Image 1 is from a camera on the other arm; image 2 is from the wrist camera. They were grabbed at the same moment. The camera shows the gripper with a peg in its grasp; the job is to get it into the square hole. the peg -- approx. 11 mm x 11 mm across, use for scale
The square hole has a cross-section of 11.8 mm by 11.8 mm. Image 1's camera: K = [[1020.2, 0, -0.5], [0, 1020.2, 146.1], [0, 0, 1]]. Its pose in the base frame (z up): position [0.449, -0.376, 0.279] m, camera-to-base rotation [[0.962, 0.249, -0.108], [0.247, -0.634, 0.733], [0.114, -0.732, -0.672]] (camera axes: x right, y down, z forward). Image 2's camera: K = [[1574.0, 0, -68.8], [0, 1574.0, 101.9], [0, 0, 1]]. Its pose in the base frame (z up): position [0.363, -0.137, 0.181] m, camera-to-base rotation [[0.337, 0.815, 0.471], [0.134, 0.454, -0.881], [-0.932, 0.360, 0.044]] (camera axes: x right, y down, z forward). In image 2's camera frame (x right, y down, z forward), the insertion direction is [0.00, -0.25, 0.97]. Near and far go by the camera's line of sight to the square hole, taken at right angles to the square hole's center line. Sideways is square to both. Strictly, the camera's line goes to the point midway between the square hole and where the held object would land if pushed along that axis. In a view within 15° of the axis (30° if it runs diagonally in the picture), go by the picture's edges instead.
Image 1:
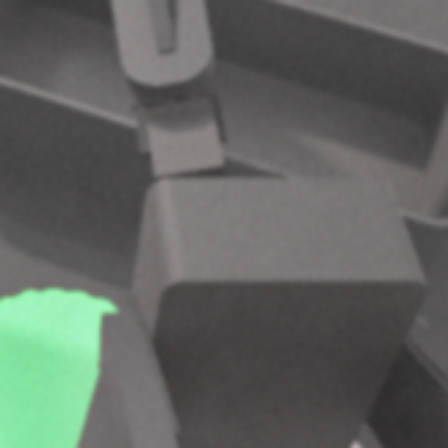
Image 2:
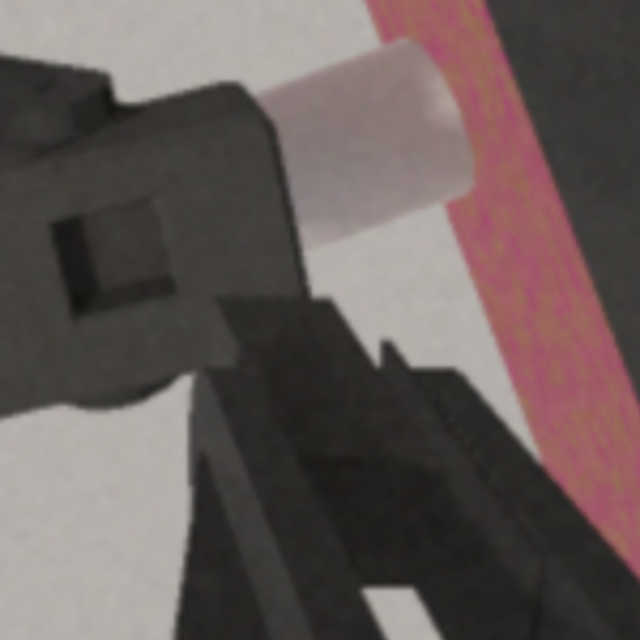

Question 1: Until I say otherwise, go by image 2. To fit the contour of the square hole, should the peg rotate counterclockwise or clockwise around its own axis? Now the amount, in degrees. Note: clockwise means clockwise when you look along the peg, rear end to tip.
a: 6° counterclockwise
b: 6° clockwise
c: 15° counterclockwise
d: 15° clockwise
c
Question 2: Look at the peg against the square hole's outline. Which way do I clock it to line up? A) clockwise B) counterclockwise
B
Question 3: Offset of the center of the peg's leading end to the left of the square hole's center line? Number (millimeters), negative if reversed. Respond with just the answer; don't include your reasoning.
-11
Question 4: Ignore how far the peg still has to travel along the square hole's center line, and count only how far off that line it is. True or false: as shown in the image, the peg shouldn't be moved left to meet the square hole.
False
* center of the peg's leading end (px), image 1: (193, 193)
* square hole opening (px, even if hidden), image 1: (222, 295)
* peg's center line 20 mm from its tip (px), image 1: (178, 108)
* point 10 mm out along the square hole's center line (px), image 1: (212, 238)
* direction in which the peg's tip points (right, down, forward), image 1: [0.00, 0.71, -0.70]
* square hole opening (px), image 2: (115, 259)
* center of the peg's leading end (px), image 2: (269, 350)
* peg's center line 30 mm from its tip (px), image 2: (351, 510)
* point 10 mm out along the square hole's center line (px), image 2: (126, 292)
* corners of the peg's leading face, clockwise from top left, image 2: (213, 296), (331, 296), (323, 404), (208, 404)
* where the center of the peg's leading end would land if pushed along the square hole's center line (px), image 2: (215, 247)
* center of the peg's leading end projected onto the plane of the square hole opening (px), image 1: (220, 342)
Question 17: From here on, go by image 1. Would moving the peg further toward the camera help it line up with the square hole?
Yes
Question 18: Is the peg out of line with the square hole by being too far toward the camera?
No
